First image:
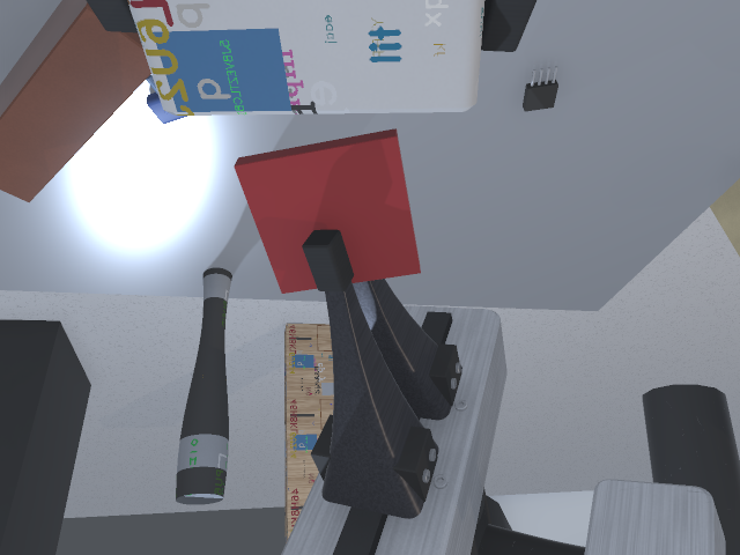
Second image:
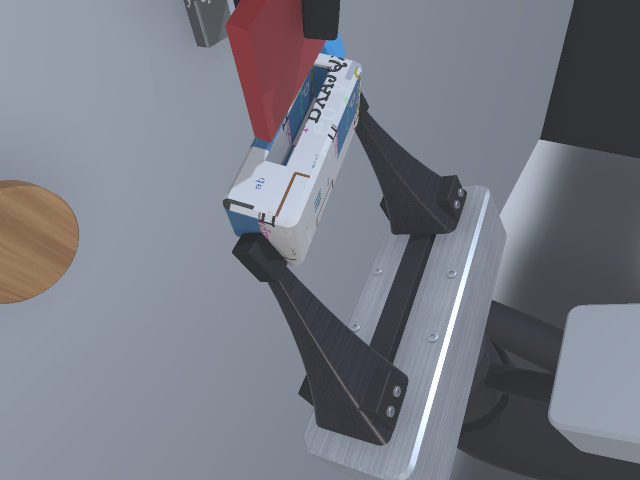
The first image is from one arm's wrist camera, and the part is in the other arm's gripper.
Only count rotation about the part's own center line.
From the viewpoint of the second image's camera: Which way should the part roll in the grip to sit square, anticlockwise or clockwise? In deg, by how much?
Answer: anticlockwise, 19 degrees
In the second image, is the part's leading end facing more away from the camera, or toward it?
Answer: away
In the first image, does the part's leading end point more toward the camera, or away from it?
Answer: toward
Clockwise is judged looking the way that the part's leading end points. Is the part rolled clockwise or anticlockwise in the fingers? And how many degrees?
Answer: clockwise, 19 degrees
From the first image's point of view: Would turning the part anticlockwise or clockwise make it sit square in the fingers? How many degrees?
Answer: clockwise, 19 degrees
